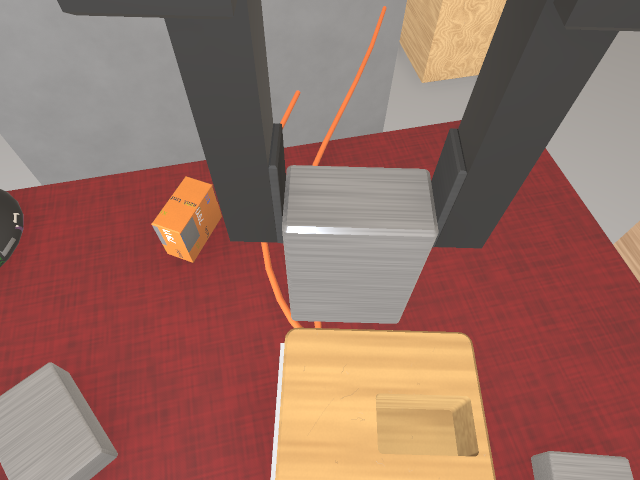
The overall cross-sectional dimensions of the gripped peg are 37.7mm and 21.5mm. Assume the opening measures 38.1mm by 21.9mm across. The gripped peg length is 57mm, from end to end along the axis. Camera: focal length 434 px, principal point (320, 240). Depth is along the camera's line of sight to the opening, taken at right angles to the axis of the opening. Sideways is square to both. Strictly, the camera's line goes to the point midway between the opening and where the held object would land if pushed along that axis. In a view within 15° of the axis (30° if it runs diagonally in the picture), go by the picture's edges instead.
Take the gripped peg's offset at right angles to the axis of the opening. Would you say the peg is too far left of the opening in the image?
Yes
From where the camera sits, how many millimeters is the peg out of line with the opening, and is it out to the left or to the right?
47 mm, to the left
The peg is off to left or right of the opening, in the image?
Left
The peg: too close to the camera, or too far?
Too far
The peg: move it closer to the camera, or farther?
Closer
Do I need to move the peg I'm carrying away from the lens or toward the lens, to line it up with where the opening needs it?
I need to move it toward the lens.
